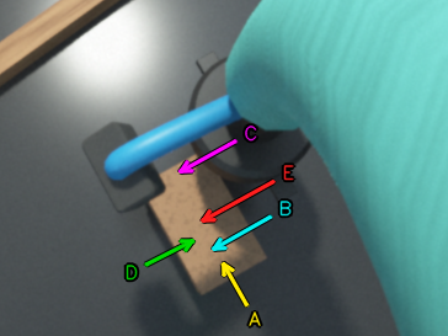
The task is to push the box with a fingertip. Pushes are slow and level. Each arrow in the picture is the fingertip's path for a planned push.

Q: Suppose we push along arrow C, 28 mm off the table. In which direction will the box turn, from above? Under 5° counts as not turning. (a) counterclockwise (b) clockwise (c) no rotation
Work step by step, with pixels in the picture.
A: The push goes from (235, 141) to (181, 171).
In the picture, it goes mostly left.
The center of mass is at (200, 223).
The push's line passes above the center of mass.
Pushing left, above the center of mass, turns it counterclockwise.
Answer: a
